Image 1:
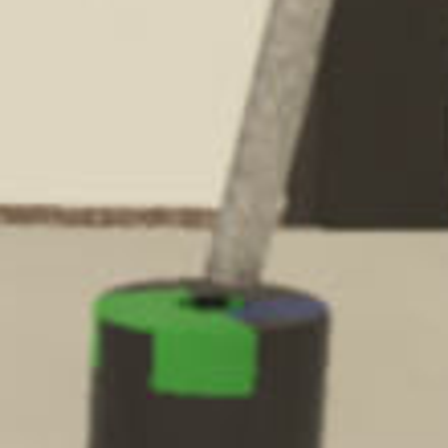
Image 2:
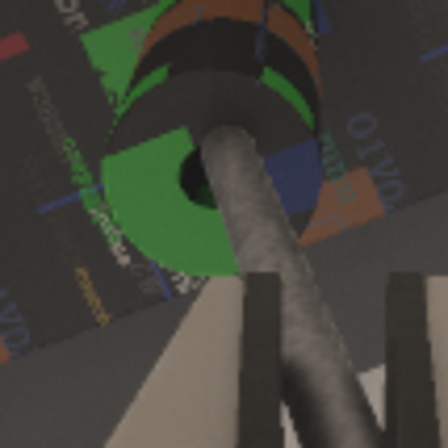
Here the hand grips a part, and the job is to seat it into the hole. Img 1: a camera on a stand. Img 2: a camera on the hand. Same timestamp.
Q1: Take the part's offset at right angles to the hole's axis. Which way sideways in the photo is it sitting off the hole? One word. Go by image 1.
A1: right

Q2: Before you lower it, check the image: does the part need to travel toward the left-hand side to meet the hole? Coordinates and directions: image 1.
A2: Yes

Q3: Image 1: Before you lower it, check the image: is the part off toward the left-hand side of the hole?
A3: No

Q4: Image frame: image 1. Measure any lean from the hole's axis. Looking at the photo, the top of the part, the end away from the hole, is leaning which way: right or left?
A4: right

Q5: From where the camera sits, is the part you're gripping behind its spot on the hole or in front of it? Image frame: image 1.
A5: Behind
